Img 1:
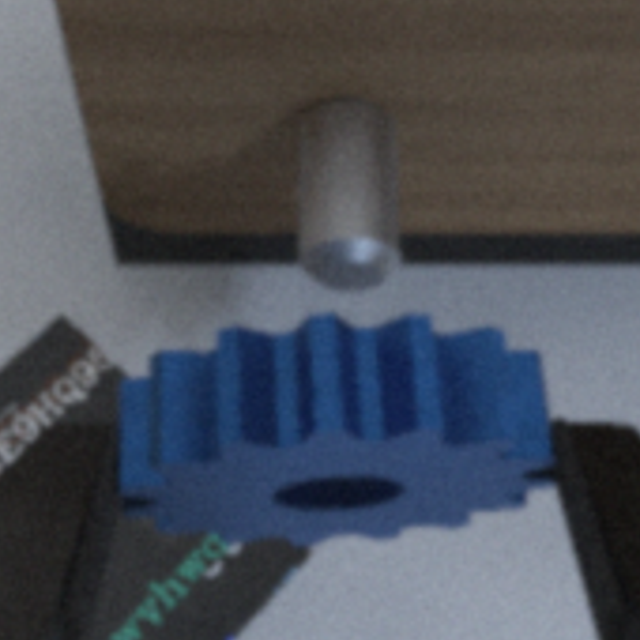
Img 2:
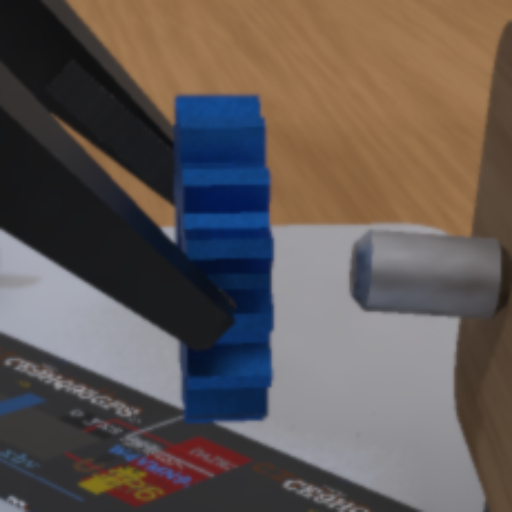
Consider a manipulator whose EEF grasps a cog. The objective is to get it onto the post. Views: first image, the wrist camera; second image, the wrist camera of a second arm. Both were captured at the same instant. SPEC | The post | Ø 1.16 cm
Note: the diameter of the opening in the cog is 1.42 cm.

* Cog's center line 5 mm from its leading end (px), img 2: [224, 259]

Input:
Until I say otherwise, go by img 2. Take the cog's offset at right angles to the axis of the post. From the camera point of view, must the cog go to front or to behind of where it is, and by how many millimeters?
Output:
To front, 2 mm

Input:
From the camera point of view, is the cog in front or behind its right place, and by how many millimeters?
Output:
Behind, 2 mm
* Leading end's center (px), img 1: [332, 389]
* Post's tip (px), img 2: [352, 269]
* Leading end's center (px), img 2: [259, 259]
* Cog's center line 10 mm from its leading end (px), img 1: [337, 481]
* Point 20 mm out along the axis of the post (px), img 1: [352, 448]

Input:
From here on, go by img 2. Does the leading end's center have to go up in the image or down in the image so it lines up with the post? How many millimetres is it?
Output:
Down, 1 mm
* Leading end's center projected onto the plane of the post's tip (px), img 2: [351, 265]
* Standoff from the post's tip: 13 mm
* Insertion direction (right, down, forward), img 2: [0.99, 0.06, 0.10]
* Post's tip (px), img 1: [350, 277]

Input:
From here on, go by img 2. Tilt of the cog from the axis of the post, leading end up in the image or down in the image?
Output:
Up

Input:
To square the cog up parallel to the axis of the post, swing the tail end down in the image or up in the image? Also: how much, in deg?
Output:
Up, 5°

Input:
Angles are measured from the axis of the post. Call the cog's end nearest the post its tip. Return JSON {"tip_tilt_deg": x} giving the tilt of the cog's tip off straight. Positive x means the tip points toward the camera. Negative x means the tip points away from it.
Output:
{"tip_tilt_deg": -2}

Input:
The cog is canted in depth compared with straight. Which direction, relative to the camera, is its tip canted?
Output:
Away from the camera
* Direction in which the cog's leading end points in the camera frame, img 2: [0.99, -0.03, 0.13]
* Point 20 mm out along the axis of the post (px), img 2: [212, 259]
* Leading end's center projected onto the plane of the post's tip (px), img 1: [331, 278]

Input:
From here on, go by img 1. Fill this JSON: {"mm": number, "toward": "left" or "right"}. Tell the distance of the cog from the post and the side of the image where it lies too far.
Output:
{"mm": 2, "toward": "left"}
